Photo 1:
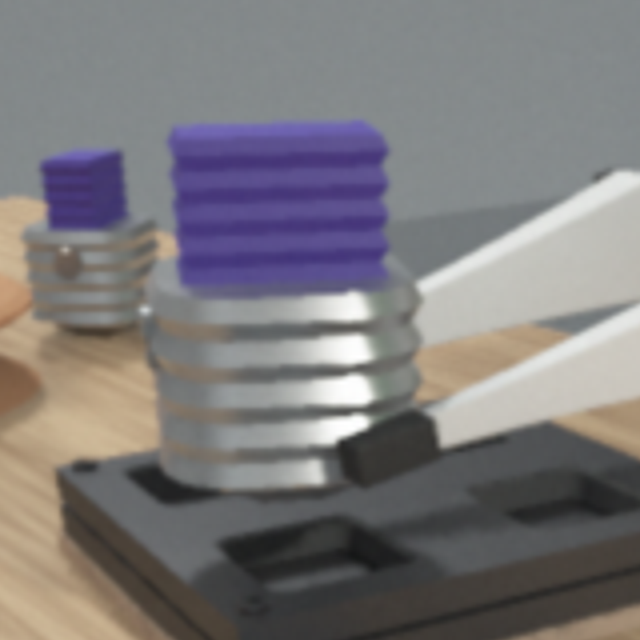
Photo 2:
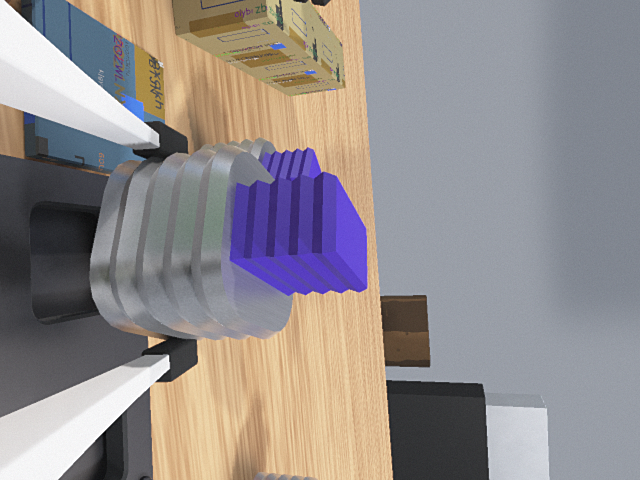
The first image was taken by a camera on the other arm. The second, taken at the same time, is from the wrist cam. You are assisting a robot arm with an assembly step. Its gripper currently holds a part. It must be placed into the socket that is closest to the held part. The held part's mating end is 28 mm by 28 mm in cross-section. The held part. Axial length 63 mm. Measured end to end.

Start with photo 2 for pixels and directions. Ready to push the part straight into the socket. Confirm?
Not yet. Twist the part 19° counterclockwise, as seen from its rear end. Shift the part 4.6 mm to the near side. Then guide it straight in.
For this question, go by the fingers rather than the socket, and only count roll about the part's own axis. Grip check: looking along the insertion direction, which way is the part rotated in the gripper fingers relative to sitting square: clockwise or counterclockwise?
Clockwise
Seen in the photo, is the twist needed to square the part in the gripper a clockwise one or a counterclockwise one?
It's a counterclockwise twist.
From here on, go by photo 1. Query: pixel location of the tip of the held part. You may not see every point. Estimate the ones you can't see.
(289, 488)
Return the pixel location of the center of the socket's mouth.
(313, 550)
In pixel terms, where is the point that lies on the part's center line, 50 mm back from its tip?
(278, 209)
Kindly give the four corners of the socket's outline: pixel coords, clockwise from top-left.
(212, 541), (346, 513), (419, 559), (276, 592)
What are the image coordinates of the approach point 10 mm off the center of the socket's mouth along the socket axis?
(311, 500)
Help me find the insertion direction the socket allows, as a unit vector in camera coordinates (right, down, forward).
[0.02, 0.89, 0.45]
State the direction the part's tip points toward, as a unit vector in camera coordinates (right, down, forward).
[0.00, 0.88, 0.47]
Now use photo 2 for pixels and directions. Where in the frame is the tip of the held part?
(133, 256)
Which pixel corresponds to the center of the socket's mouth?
(81, 261)
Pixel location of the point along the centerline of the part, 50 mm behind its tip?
(303, 242)
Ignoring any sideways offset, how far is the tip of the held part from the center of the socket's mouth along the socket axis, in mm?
13.4 mm
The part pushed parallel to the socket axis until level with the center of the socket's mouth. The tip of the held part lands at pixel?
(94, 258)
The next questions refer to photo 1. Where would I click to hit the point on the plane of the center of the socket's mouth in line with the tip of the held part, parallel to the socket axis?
(293, 555)
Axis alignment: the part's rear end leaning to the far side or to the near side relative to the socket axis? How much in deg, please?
Near side, 1°
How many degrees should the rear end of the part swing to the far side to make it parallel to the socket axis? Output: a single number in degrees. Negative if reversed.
1
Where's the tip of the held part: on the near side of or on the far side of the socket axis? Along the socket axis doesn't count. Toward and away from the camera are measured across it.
Near side
